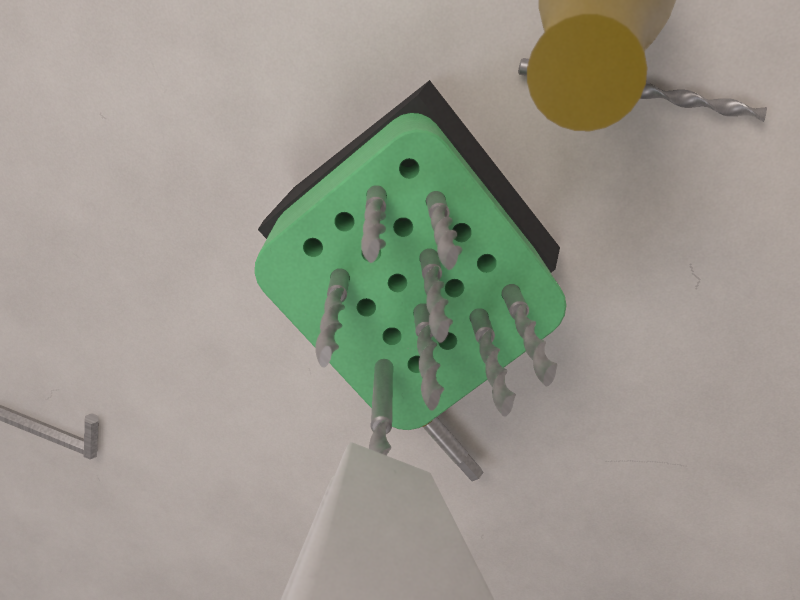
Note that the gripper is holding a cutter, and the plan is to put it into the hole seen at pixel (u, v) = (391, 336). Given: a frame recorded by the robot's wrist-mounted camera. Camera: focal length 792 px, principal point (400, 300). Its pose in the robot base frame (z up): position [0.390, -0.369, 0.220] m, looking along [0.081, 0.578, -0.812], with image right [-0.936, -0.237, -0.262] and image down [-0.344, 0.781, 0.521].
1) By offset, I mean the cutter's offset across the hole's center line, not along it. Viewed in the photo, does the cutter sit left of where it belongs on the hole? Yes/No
Yes
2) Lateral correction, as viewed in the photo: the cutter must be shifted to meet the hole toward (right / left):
Right
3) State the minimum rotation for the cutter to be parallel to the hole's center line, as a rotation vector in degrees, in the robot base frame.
[2, 0, 0]
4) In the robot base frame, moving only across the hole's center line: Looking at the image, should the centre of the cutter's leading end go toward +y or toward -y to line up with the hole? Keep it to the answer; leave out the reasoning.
-y
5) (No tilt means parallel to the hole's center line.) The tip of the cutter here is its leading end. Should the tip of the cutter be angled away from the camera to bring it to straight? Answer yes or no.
yes
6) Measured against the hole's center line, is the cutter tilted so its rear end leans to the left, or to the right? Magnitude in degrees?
1° left
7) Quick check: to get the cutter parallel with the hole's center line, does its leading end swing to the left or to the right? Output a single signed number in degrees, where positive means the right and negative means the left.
-1
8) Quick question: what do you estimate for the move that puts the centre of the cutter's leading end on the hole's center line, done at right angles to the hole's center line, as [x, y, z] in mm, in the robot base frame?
[-0.3, -5.3, -1.7]
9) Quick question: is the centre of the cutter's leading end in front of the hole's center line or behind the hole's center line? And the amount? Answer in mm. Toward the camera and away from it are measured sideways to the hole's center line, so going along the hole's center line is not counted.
5.2 mm behind
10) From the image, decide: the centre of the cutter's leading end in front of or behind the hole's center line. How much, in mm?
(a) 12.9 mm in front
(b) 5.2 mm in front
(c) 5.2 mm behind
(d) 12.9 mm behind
c
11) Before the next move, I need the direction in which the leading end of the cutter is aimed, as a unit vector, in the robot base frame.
[0.20, 0.26, -0.94]
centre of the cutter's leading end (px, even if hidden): (384, 366)
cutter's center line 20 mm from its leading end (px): (382, 405)
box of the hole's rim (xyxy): [382, 327, 401, 345]
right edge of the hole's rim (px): (401, 336)
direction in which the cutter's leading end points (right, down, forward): [0.00, -0.36, 0.93]
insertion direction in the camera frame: [-0.02, -0.33, 0.94]
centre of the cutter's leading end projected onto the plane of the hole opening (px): (384, 355)
